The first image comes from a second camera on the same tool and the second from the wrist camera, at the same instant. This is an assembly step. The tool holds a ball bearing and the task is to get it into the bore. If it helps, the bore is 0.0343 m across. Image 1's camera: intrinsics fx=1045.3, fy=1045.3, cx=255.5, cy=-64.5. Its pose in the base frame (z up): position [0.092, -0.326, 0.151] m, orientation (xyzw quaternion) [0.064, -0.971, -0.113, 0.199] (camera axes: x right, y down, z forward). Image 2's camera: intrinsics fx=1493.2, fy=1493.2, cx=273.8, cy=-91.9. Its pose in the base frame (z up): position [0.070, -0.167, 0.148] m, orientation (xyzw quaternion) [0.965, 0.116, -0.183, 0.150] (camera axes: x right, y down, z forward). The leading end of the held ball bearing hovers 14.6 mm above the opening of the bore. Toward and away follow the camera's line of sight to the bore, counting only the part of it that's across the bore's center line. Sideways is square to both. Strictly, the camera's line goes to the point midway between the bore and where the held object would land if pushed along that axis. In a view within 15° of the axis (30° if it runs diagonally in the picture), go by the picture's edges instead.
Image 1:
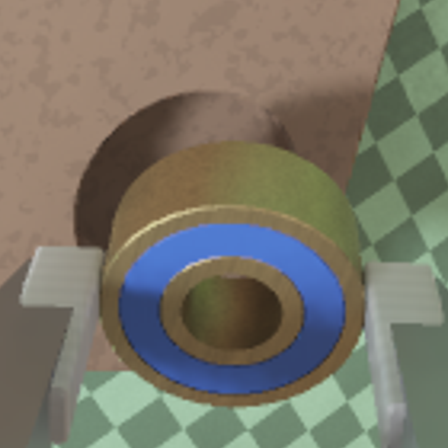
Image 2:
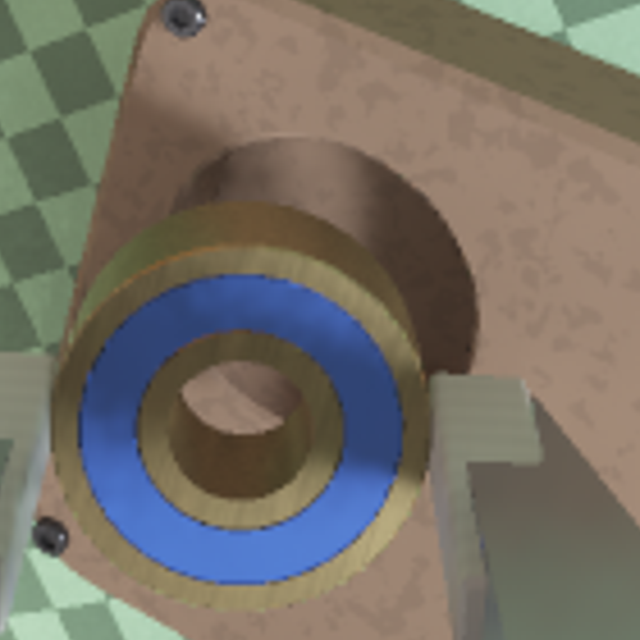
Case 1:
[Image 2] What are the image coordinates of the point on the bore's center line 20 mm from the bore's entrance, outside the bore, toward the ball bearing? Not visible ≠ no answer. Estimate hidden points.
(235, 394)
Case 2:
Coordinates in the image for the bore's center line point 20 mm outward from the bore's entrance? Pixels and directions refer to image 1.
(238, 272)
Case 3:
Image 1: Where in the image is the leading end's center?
(235, 242)
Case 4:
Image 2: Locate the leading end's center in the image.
(243, 370)
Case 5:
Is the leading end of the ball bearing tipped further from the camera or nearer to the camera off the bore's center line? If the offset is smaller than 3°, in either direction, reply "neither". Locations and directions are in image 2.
further
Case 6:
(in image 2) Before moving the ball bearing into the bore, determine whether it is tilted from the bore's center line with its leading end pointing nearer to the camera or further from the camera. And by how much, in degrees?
further, 20.7°
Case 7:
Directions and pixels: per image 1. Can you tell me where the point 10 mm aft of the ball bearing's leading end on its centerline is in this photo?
(232, 295)
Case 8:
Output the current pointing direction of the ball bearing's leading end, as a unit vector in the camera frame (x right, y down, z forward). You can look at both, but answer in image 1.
[0.02, -0.42, 0.91]
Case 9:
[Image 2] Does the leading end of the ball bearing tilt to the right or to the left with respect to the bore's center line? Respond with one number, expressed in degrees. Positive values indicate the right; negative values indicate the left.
-13.5
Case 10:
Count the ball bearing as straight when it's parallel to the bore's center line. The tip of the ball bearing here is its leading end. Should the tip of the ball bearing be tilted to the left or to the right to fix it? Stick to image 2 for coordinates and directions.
The tip should be tilted to the right.
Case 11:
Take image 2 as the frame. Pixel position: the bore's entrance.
(314, 292)
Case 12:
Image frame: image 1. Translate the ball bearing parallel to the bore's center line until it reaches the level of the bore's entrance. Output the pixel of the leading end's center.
(200, 192)
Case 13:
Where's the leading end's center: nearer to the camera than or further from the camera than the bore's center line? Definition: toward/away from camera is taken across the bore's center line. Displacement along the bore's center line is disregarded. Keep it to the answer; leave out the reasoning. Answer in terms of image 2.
further
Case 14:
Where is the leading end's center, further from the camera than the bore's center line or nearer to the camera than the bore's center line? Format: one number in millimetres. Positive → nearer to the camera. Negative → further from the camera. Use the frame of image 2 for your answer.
-1.7
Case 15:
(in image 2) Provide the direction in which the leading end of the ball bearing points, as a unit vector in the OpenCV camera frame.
[0.00, -0.10, 0.99]
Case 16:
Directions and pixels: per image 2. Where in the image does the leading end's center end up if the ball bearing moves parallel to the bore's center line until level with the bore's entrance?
(300, 298)
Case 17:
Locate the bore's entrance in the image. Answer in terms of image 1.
(191, 201)
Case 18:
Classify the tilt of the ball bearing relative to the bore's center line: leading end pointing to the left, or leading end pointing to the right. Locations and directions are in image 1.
right
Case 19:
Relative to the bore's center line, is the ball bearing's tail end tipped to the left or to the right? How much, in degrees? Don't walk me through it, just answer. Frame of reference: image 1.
left, 24.5°
